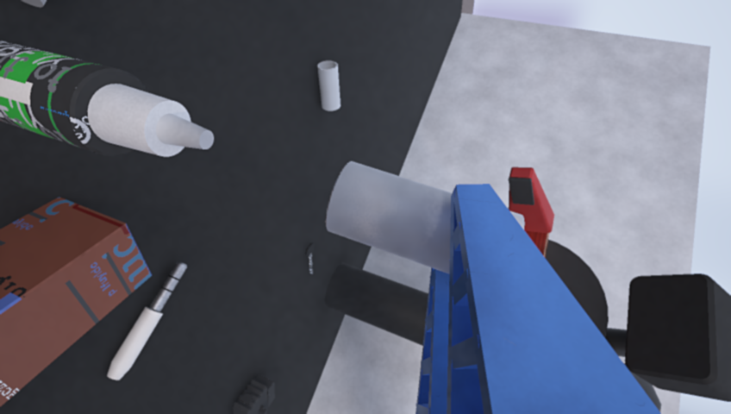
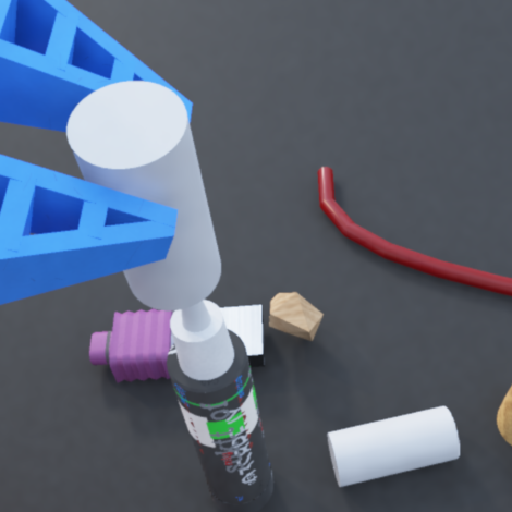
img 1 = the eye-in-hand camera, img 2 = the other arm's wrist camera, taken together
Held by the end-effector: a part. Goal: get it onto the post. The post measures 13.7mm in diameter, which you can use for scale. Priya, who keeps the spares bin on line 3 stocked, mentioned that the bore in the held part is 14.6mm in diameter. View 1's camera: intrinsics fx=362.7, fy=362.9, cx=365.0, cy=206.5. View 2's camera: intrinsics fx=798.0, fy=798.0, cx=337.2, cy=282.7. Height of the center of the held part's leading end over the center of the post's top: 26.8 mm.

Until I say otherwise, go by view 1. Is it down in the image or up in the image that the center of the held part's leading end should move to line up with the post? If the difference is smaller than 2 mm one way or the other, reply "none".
Up

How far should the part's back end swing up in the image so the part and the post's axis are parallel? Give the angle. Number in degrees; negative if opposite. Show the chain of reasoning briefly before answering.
Leading end at (340, 196)
20 mm back along its center line: (422, 223)
If it were straight, that would be at (422, 221)
The difference has a component of 2.8 px down in the image
At about 4.49 px/mm, that's 2.8 / 4.49 = 0.6 mm
Its back end leans asin(0.6 / 20) = 2° that way, so its leading end points up in the image
Answer: +2

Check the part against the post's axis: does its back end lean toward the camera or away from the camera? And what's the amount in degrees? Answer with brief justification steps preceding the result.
Leading end at (340, 196)
20 mm back along its center line: (422, 223)
If it were straight, that would be at (422, 221)
The difference has a component of 1.2 px away from the camera
At about 0.55 px/mm, that's 1.2 / 0.55 = 2.2 mm
Its back end leans asin(2.2 / 20) = 6° that way, so its leading end points toward the camera
Answer: Away, 6°

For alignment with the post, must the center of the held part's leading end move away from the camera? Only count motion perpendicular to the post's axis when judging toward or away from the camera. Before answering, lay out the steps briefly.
View 1: leading end at (340, 196), post at (206, 139)
View 2: leading end at (175, 271), post at (189, 293)
Let g be the gap along the axis, d the offset away from view 1's camera, and s the offset downward in view 1
s ≈ 3.6 mm
In view 1 it looks 30.5 mm out along the axis: 0.75 g + 0.66 d - 0.02 s = 30.5
In view 2 it looks 4.6 mm out along the axis: 0.64 g - 0.76 d - 0.11 s = 4.6
Solving: g = 26.7 mm, d = 15.9 mm
Answer: No
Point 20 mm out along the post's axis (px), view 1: (287, 163)
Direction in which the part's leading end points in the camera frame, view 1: [-0.93, -0.31, 0.17]
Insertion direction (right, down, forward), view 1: [-0.92, -0.28, 0.27]
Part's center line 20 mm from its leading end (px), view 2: (153, 205)
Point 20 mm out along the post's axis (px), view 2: (172, 233)
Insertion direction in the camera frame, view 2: [0.02, 0.62, 0.78]
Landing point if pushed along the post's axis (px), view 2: (198, 352)
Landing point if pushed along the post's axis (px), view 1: (245, 167)
